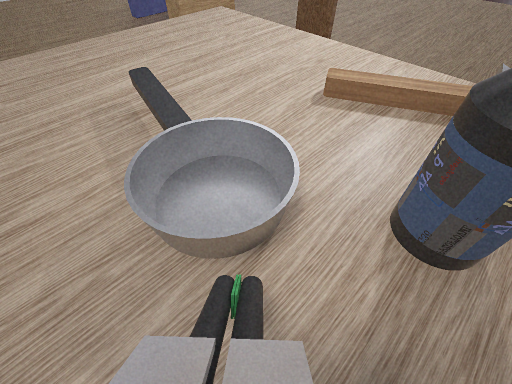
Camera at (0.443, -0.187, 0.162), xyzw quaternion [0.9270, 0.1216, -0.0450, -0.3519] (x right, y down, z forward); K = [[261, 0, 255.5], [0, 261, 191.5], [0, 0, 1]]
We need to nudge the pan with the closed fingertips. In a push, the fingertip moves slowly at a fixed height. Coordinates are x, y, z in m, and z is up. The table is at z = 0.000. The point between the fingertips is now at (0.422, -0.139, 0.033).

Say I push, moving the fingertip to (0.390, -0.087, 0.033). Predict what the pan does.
It slides along with almost no turn.

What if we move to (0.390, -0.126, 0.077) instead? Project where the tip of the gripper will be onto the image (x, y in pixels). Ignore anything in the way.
(172, 196)

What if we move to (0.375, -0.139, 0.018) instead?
(162, 273)

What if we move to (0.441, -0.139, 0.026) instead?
(275, 299)

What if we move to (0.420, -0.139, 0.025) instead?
(235, 289)

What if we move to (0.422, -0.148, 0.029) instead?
(233, 304)

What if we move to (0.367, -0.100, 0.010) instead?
(182, 224)

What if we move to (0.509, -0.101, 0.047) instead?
(428, 245)

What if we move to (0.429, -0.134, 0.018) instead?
(254, 289)
